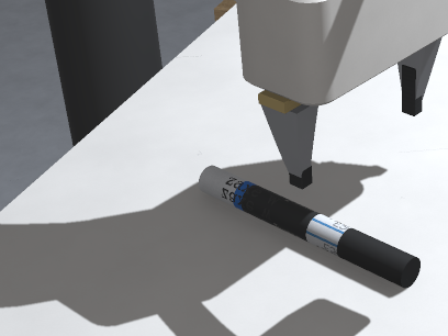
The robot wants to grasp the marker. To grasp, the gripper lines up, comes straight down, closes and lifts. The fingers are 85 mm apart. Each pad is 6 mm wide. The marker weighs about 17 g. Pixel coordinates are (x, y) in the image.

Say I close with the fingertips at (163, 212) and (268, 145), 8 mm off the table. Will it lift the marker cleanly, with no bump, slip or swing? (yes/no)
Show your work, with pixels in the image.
Way in: clear.
The fingers overlap it by 8 mm from their tips.
Width at the pads: 15 mm
Once gripped, the pads press on it about 5° from head-on.
Weight: about 17 g
Center of mass: (303, 222), 67 mm horizontally from the middle of where it's gripped
The pads can hold that.
Answer: yes
